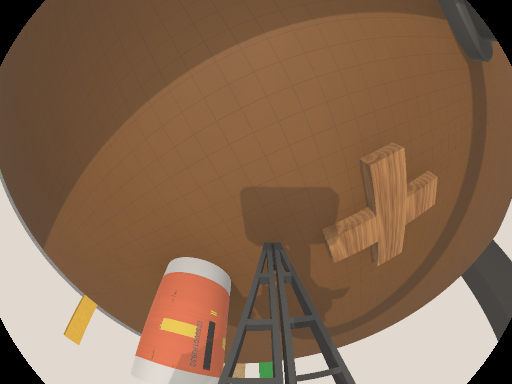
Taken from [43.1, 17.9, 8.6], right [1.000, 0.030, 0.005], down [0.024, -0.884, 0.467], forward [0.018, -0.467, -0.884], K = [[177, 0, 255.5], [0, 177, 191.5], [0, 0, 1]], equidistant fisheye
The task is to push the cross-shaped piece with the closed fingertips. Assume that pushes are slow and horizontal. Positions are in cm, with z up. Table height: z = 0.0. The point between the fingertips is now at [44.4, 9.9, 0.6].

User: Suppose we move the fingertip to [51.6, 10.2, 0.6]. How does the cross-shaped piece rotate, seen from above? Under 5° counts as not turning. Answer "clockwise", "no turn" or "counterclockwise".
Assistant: counterclockwise

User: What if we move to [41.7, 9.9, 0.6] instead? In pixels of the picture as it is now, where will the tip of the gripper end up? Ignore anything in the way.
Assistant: [228, 244]

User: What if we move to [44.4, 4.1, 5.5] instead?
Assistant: [268, 344]
